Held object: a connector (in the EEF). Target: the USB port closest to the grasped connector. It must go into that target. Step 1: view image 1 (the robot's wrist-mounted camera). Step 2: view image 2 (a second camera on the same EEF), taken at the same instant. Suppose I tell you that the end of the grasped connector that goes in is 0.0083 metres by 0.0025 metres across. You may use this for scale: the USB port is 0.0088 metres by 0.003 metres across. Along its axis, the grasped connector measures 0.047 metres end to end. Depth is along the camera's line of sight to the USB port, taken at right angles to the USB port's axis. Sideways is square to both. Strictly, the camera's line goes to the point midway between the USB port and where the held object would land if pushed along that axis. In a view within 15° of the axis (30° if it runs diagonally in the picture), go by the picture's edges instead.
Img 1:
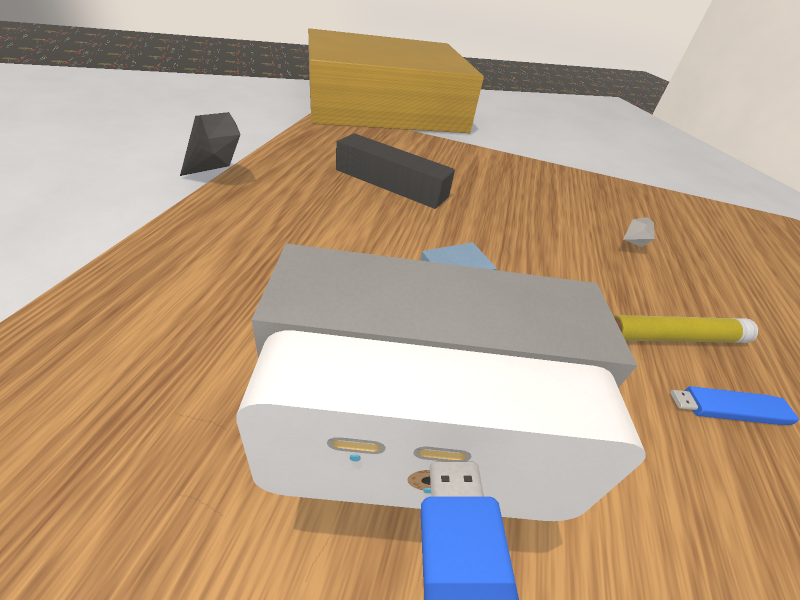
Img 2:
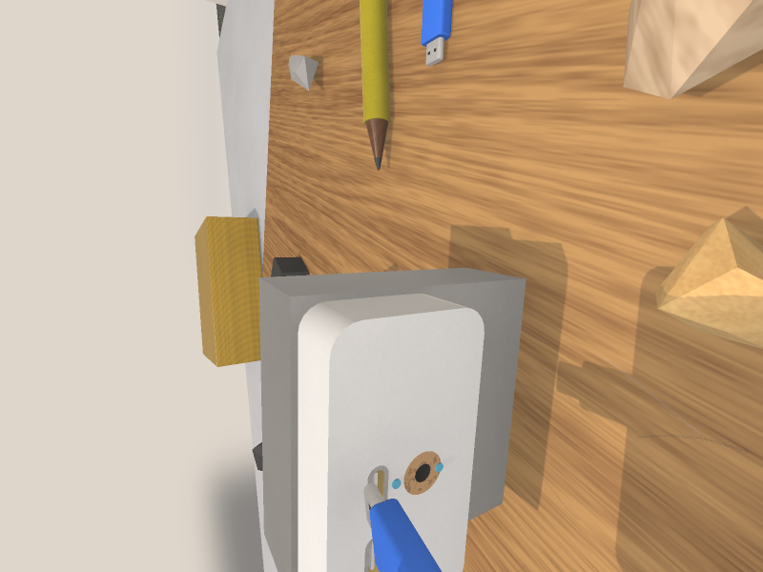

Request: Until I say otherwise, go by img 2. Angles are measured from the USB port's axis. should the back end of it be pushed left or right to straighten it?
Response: right
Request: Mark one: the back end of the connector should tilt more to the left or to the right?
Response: right
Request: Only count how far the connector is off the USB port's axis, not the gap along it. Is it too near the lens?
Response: Yes
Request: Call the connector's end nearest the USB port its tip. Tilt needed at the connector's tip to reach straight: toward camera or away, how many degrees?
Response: Toward, 6°
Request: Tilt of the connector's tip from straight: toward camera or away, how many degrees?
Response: Away, 6°
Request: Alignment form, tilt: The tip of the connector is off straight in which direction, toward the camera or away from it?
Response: The tip is off straight by 6° away from the camera.
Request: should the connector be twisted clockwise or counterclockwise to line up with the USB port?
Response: clockwise
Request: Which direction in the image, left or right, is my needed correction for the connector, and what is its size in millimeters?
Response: Right, 2.2 mm
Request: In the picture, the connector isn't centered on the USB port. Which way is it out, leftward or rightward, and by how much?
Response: Leftward, 2.2 mm
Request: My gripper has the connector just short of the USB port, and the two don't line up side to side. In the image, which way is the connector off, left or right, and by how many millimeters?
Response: Left, 2.2 mm
